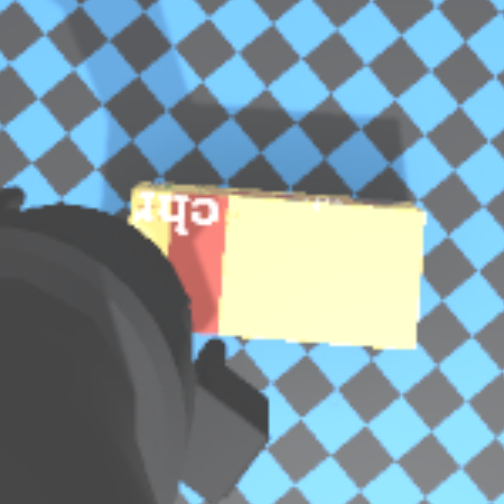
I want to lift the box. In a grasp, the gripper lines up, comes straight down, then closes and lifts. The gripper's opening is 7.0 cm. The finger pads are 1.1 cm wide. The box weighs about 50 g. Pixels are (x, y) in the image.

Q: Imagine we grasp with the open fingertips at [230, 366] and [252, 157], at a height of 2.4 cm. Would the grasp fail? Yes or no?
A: No
